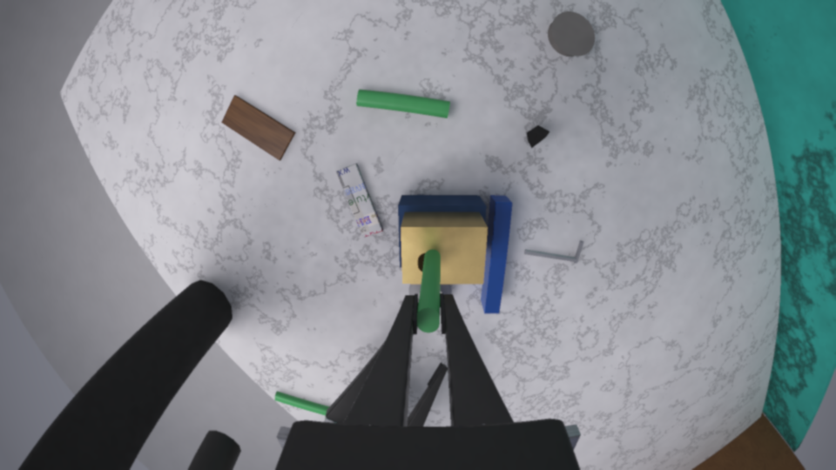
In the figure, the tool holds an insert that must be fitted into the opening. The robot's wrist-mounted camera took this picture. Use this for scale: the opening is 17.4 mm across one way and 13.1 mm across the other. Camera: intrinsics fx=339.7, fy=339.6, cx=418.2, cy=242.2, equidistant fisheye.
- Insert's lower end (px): [432, 259]
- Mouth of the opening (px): [426, 262]
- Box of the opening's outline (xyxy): [417, 252, 434, 272]
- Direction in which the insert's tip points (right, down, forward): [0.06, -0.35, 0.93]
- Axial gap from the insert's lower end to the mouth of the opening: 1.4 mm
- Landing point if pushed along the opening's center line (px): [432, 258]
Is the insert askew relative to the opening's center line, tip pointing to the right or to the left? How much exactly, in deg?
2° right
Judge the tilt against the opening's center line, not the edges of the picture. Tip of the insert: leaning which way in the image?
Right
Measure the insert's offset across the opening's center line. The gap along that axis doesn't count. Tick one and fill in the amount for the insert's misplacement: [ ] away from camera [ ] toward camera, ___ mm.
Toward camera, 3.8 mm
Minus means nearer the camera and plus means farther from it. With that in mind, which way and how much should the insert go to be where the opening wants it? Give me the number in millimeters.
+3.8 mm
